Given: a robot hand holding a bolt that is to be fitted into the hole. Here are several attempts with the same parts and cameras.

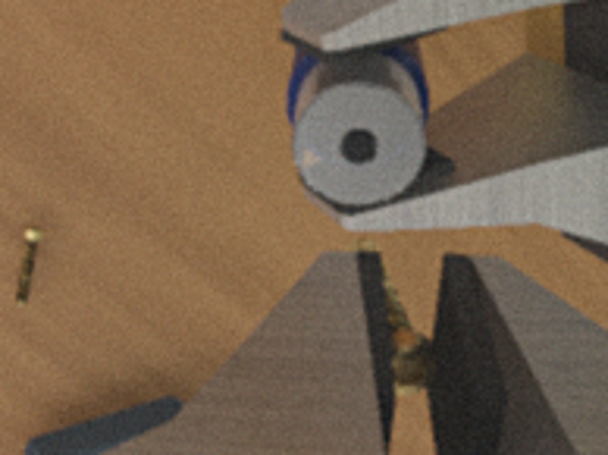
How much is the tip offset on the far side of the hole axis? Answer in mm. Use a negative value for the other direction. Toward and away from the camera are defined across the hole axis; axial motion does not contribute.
-1.1
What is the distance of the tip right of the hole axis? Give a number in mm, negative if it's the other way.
0.2
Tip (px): [361, 252]
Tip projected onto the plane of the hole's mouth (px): [360, 137]

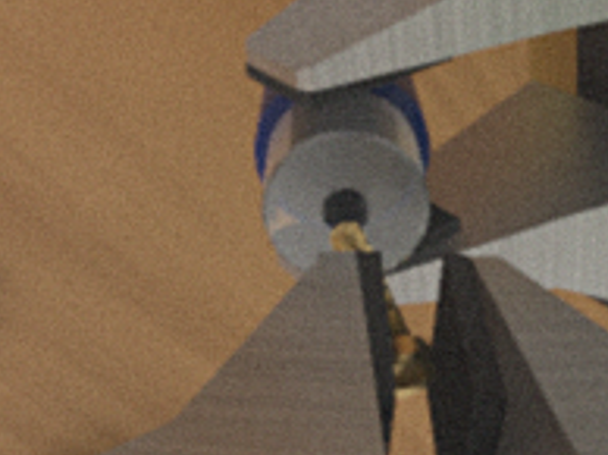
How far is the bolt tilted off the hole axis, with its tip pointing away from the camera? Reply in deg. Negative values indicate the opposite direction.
-11
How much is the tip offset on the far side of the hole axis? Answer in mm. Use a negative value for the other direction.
0.5
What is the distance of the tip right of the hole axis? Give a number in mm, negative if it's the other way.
-0.1
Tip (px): [346, 235]
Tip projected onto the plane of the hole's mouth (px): [345, 216]

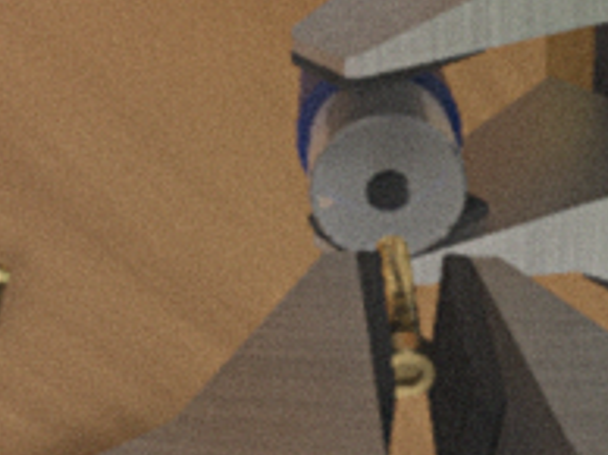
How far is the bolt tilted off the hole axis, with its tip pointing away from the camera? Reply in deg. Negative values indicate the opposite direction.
-3
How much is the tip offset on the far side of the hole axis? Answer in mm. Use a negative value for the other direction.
1.5
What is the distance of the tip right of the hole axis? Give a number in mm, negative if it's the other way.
-0.4
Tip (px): [391, 248]
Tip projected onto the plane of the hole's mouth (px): [385, 205]

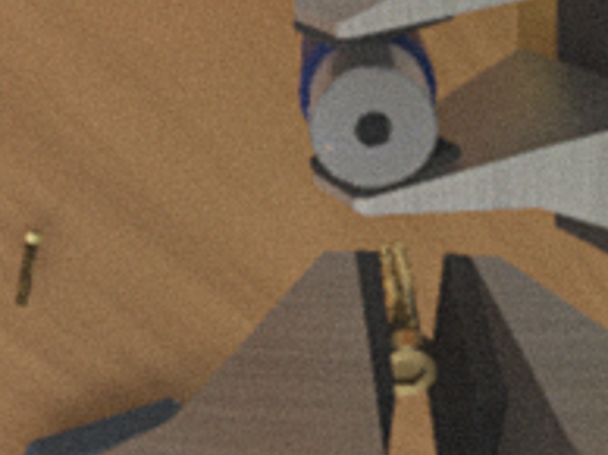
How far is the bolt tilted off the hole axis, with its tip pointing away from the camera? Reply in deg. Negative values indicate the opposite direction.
0
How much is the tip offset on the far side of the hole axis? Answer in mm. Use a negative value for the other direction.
0.0
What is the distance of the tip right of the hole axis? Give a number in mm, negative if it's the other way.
0.0
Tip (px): [391, 254]
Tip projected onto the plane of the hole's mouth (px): [373, 129]

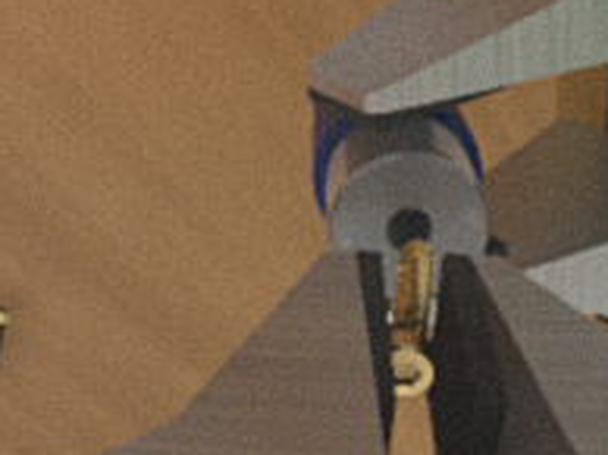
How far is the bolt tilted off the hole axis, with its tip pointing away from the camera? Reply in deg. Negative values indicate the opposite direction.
-1
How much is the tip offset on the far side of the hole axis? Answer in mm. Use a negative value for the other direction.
0.1
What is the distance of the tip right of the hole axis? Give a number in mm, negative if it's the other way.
0.2
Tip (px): [417, 254]
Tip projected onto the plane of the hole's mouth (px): [412, 230]

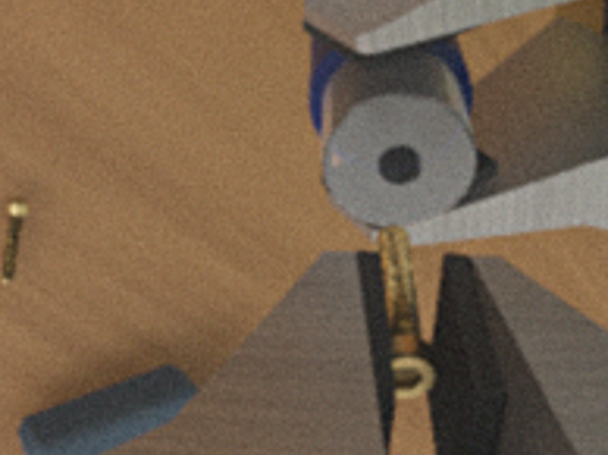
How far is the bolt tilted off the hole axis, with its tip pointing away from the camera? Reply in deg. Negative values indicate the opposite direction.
0
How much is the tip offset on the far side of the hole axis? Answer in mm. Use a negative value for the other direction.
0.4
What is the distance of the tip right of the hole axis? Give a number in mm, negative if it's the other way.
-1.4
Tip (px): [392, 237]
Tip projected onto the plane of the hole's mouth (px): [386, 170]

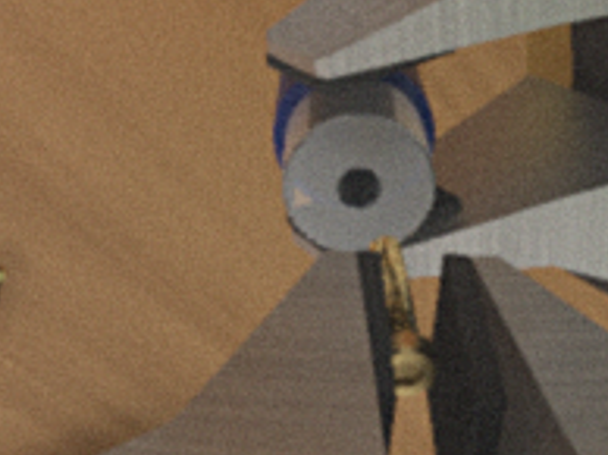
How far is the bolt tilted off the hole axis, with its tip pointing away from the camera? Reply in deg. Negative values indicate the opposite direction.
-2
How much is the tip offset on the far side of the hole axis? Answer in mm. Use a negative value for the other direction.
0.9
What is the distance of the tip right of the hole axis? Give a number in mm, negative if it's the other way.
1.8
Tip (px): [384, 249]
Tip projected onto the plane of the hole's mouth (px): [377, 194]
